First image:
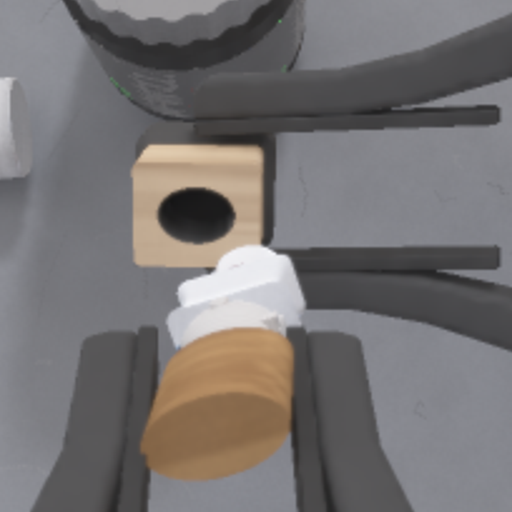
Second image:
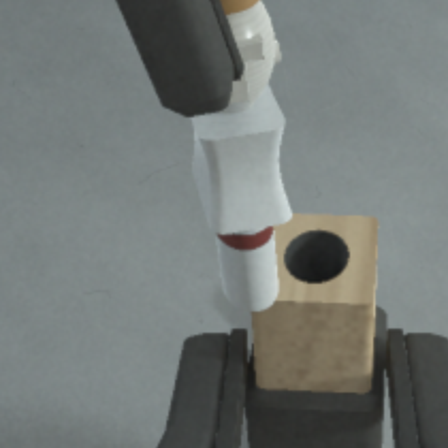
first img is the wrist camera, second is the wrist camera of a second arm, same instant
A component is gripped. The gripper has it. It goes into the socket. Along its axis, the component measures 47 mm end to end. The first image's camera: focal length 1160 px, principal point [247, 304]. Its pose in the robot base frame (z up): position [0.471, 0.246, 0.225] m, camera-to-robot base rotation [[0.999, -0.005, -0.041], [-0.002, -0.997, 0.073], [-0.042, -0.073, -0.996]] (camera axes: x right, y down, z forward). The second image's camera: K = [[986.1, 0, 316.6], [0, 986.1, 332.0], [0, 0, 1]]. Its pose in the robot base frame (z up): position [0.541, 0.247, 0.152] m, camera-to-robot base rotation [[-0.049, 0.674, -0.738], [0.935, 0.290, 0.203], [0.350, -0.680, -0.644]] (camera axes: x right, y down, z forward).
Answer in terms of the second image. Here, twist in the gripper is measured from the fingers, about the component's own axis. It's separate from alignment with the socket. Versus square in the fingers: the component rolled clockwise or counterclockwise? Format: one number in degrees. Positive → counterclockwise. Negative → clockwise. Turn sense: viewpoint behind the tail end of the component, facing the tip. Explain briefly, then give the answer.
Across its tip, its midline runs from [224, 293] to [277, 283]
Square in the fingers, that would run from [223, 288] to [277, 289]
So it's rolled about 19° counterclockwise
=> 19
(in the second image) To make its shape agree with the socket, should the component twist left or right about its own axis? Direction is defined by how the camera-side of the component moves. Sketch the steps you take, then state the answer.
Across its tip, its midline runs from [224, 293] to [277, 283]
Matched to the socket, that would run from [223, 288] to [277, 289]
So it's rolled about 19° right
=> left
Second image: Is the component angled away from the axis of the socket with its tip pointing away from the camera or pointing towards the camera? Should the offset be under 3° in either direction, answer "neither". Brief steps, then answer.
If it were straight, the component would be seen about 50° from end-on
It's seen about 52° from end-on
Its tail end leans 52 - 50 = 2° away from the camera, so its tip points towards the camera
=> neither
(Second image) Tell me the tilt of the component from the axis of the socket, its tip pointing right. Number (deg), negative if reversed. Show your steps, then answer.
Tip at [250, 288]
10 mm back along its center line: [241, 206]
If it were straight, that would be at [244, 207]
The difference has a component of 2.9 px left
At about 10.61 px/mm, that's 2.9 / 10.61 = 0.3 mm
Its tail end leans asin(0.3 / 10) = 2° that way, so its tip points right
=> 2
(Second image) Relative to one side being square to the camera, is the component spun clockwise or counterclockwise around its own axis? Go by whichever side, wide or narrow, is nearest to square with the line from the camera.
counterclockwise
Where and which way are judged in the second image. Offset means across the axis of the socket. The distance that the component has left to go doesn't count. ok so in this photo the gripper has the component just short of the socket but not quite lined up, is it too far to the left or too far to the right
too far to the left
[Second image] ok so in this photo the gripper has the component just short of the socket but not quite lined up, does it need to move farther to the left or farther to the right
farther to the right
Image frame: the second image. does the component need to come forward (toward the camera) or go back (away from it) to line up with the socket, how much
back, 5.2 mm
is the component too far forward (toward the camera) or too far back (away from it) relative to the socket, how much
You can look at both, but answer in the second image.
too far forward, 5.2 mm
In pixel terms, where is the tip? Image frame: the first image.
[247, 268]
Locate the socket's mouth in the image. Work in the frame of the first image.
[196, 215]
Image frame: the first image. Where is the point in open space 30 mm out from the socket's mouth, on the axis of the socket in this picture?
[170, 287]
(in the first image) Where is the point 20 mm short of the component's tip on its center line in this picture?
[236, 325]
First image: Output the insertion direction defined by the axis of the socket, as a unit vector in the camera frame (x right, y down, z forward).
[0.04, -0.29, 0.95]
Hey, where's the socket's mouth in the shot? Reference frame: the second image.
[316, 255]
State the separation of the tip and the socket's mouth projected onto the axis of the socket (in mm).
0.3
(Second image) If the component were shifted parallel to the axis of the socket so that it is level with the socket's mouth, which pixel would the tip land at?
[251, 290]
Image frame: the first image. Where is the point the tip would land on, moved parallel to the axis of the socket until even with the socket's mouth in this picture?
[247, 267]
